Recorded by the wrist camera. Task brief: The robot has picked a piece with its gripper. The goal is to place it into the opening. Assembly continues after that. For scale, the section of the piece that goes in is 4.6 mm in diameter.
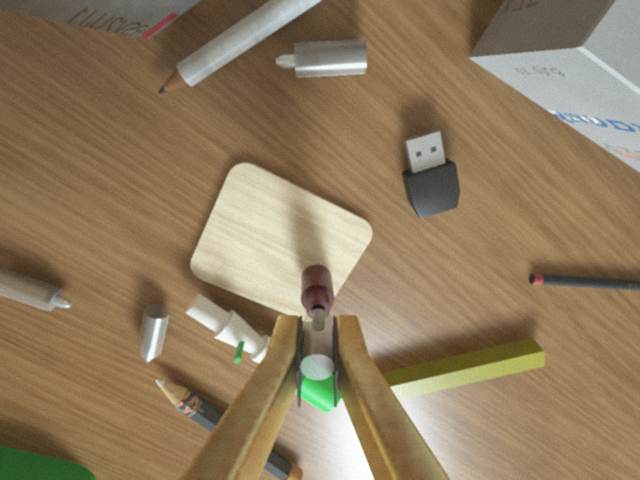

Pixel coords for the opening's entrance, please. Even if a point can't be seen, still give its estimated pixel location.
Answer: [318, 310]

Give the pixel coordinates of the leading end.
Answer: [318, 310]

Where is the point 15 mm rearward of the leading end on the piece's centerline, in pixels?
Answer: [317, 337]

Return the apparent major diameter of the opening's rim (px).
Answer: 14 px

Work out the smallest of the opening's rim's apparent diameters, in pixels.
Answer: 12 px

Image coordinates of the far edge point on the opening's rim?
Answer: [318, 316]

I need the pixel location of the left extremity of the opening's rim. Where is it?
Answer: [311, 310]

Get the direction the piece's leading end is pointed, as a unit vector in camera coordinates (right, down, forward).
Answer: [0.01, -0.42, 0.91]

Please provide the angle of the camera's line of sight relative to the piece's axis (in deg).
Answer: 35.4 degrees

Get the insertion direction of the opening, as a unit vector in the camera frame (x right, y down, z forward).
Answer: [-0.03, -0.42, 0.91]

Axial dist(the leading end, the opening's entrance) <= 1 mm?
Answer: Yes

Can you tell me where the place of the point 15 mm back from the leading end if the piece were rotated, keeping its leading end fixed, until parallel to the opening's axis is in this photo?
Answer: [319, 337]

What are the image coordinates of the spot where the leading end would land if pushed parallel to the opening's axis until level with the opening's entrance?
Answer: [318, 310]

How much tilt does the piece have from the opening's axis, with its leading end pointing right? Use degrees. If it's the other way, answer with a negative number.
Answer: 2.4

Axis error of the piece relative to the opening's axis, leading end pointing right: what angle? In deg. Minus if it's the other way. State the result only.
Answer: 2.4

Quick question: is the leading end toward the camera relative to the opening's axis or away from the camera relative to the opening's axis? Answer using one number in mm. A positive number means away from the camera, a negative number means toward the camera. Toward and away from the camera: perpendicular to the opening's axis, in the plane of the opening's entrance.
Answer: 0.1
